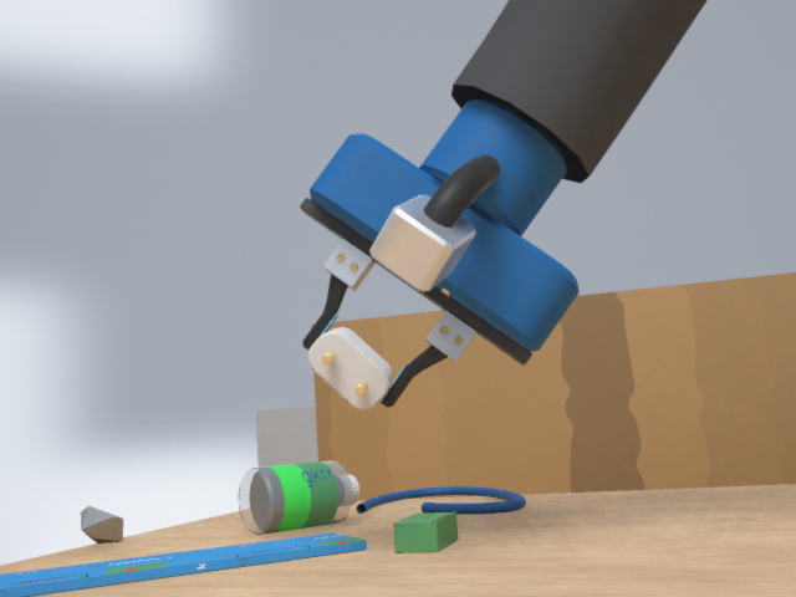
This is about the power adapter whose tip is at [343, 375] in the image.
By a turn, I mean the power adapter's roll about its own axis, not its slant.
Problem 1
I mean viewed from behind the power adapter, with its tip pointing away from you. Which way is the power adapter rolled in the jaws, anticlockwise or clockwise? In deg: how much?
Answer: 8° anticlockwise
